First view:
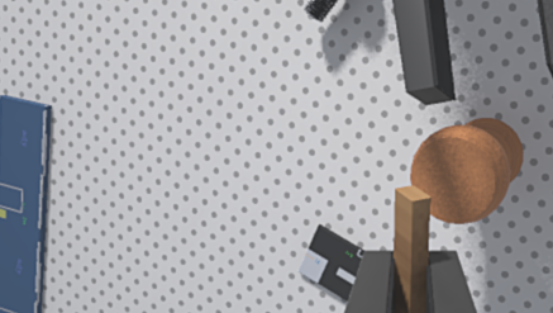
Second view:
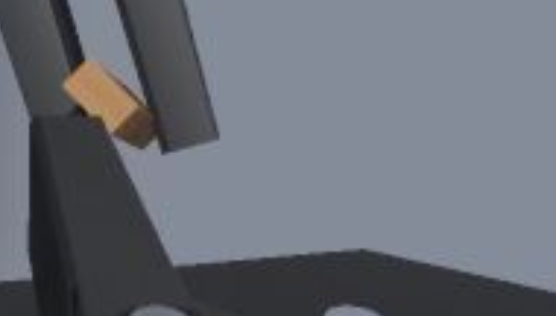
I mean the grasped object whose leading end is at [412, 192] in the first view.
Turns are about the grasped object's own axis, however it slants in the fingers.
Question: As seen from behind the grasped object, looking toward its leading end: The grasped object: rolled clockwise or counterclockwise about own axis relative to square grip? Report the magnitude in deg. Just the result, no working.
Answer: clockwise, 29 degrees

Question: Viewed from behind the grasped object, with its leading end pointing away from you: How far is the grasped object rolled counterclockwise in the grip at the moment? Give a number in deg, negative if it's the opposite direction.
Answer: -29

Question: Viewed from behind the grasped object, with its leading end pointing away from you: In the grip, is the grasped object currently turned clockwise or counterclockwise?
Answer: clockwise

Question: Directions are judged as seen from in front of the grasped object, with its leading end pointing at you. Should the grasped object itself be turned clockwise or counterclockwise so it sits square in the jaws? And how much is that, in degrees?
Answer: clockwise, 29 degrees

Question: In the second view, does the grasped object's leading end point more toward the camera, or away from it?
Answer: toward
